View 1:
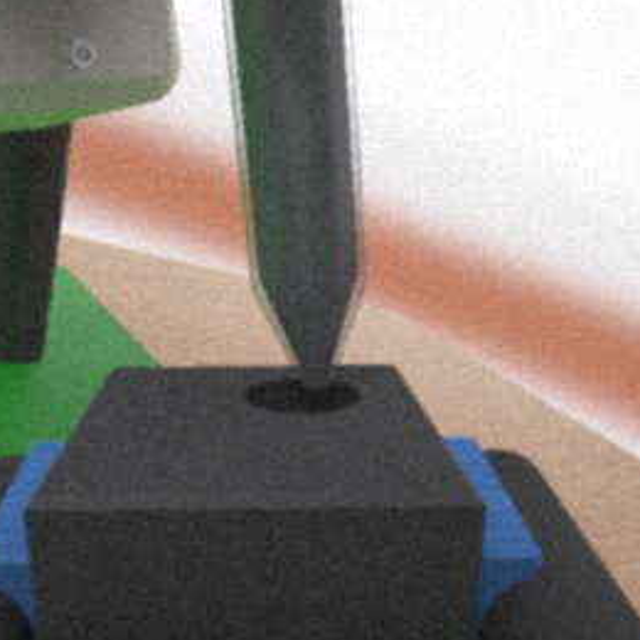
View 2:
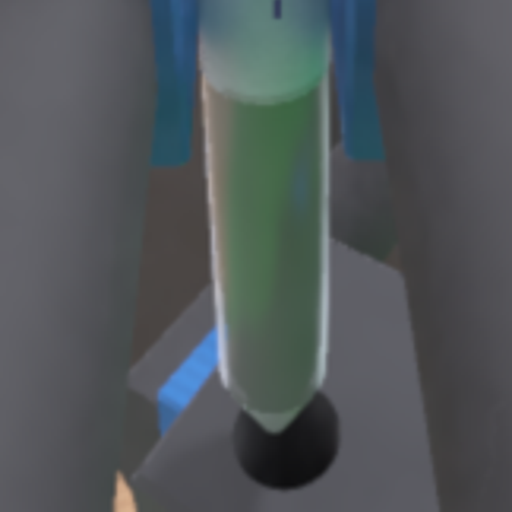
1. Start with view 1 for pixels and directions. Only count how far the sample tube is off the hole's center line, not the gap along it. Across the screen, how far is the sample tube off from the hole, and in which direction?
1.4 mm to the right

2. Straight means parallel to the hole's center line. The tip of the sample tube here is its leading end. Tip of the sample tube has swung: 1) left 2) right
2

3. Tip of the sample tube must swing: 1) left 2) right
1
